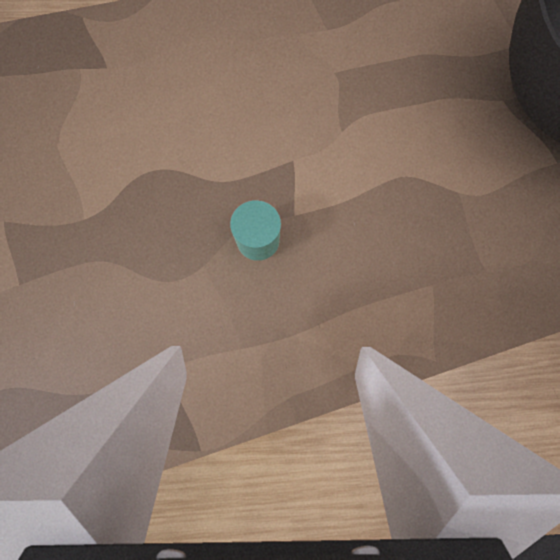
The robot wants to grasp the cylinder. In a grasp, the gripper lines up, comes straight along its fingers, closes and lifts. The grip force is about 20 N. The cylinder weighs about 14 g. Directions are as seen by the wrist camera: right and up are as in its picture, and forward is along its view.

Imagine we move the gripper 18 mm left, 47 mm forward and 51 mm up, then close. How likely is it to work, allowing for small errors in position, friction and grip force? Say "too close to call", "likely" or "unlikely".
too close to call

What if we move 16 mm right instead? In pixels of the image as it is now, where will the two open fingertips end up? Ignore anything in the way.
(224, 360) and (397, 361)

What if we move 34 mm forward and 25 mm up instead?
(207, 294) and (338, 295)
